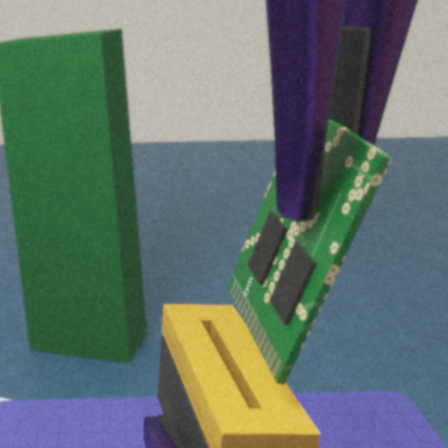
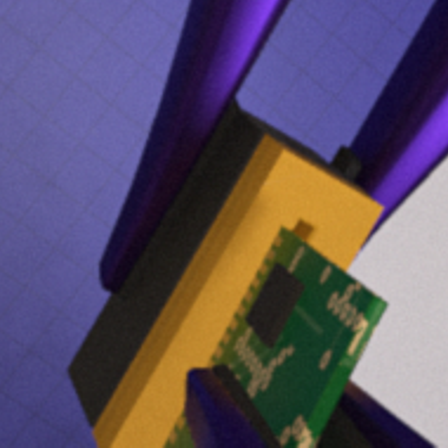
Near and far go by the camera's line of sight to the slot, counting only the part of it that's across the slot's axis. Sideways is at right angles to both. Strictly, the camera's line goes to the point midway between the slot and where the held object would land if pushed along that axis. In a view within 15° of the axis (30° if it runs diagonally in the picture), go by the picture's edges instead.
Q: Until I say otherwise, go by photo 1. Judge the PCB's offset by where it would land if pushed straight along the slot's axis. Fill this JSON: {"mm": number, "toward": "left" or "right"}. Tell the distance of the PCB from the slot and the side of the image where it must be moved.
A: {"mm": 4.1, "toward": "left"}
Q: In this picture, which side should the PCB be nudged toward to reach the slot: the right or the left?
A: It should be nudged toward the left.
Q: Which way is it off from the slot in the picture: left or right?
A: Right
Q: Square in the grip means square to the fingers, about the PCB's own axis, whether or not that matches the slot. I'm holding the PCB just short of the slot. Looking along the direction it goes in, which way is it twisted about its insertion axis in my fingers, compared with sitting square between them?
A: Clockwise
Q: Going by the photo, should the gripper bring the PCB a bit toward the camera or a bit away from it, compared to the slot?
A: A bit toward the camera, 2.4 mm.
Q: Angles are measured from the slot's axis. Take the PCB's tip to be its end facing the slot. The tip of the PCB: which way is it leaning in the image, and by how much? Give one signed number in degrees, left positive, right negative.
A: 15°
